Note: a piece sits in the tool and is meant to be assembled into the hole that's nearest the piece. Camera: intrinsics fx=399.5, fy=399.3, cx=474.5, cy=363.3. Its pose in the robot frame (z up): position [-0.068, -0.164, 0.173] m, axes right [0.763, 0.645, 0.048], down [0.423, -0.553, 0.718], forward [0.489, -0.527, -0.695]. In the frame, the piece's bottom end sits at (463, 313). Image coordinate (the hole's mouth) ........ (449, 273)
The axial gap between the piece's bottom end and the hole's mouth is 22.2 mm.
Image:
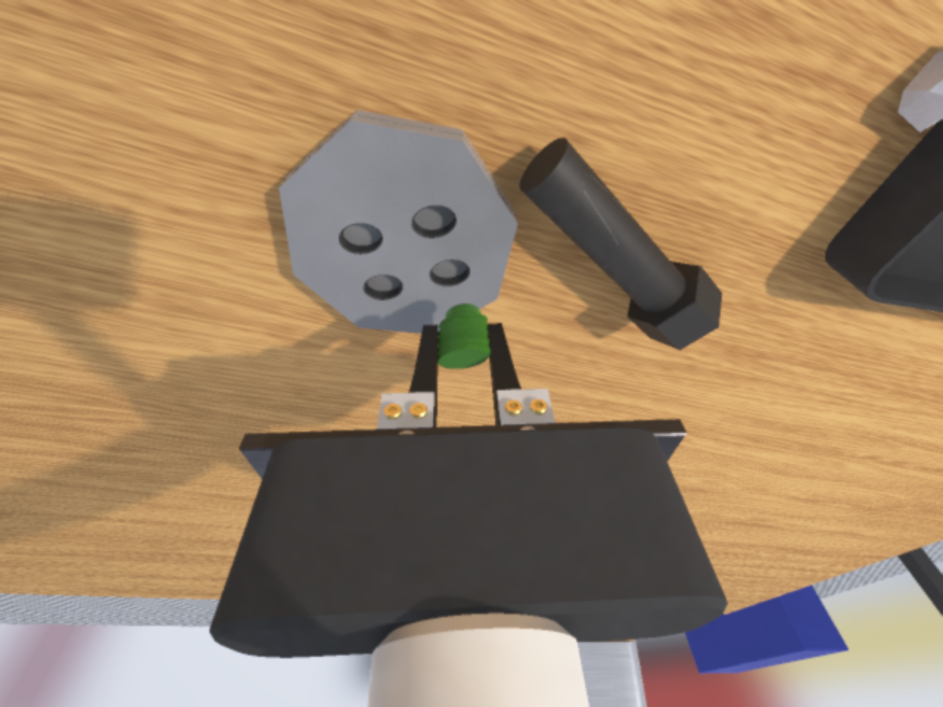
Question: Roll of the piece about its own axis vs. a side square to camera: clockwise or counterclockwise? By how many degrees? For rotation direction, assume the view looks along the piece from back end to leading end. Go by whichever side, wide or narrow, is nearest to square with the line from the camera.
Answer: Counterclockwise, 12°

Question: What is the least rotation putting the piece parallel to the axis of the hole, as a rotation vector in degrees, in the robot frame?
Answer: [3, 4, 0]

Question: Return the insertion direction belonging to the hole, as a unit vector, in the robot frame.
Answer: [0.00, 0.00, -1.00]

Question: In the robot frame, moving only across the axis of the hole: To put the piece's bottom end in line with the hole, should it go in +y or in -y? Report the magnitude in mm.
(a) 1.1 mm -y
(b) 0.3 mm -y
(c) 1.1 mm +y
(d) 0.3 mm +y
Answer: c

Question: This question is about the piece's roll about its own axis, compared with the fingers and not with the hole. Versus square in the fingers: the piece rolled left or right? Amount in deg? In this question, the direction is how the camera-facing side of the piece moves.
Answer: Left, 11°

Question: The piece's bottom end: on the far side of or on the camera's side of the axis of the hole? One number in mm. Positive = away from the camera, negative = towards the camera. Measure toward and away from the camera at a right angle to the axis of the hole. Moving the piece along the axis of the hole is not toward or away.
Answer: 6.0

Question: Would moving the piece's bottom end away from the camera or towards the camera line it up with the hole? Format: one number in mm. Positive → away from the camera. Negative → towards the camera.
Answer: -6.0

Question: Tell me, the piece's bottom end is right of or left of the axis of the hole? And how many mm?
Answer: Right, 5.5 mm

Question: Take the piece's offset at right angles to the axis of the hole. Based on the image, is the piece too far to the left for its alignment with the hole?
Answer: No

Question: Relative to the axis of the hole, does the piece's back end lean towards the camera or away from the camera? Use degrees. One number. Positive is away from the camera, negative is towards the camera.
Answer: -6

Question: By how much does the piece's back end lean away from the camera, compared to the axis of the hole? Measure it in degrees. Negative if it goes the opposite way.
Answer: -6
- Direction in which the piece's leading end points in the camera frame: [-0.03, -0.65, 0.76]
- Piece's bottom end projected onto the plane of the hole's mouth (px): (461, 284)
